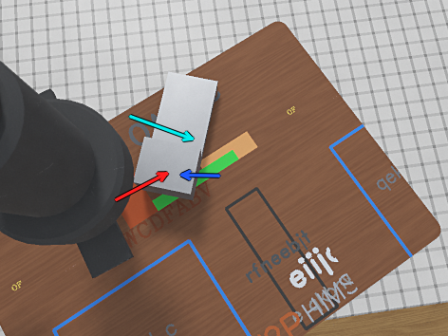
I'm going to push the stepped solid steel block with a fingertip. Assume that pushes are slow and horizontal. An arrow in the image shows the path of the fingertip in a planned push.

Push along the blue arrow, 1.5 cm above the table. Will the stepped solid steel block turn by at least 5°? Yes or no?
Yes
